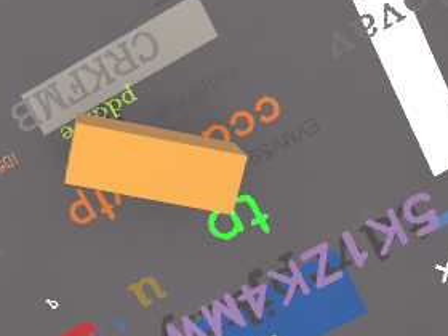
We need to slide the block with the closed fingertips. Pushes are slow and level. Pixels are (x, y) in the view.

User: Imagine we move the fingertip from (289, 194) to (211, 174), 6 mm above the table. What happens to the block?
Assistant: It slides along with almost no turn.
